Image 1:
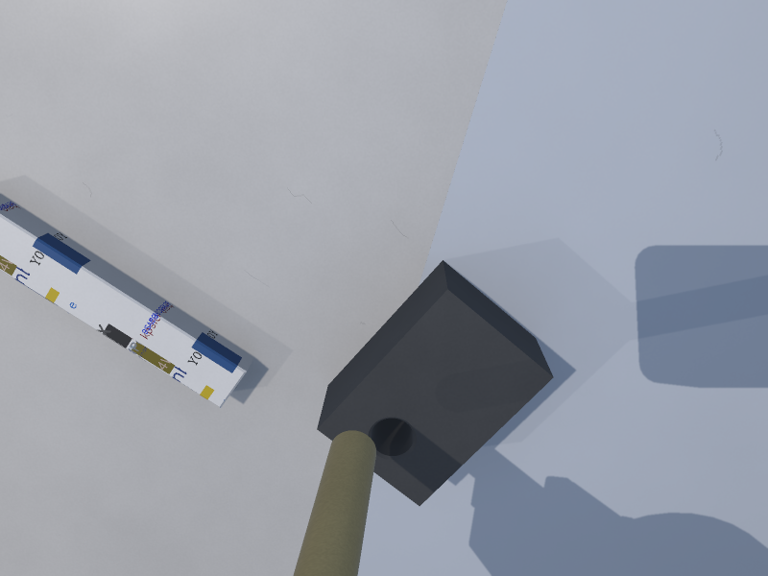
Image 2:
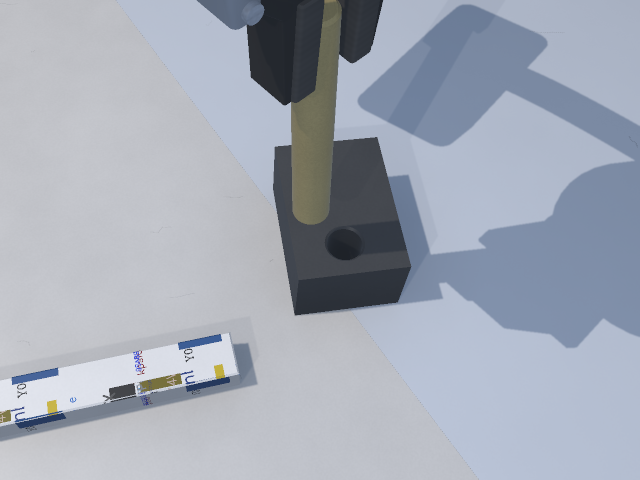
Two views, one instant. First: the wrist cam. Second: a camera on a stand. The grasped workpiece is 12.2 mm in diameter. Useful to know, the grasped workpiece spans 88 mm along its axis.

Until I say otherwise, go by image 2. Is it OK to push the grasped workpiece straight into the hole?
No. Swing the grasped workpiece's rear end 3.0° right, pivoting on its tip. Move the grasped workpiece 13.5 mm right and 3.0 mm to the far side. Then slide it straight in.
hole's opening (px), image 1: (392, 438)
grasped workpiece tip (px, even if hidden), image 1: (353, 449)
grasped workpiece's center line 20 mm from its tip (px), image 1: (344, 492)
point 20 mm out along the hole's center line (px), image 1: (390, 477)
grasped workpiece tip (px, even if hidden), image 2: (310, 210)
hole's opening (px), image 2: (344, 243)
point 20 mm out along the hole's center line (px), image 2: (351, 213)
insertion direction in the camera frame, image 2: [-0.08, 0.50, 0.86]
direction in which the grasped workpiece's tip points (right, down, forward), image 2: [-0.02, 0.51, 0.86]
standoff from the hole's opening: 22.6 mm
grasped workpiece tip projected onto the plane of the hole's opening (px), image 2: (306, 244)
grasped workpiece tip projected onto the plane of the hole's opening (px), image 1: (359, 408)
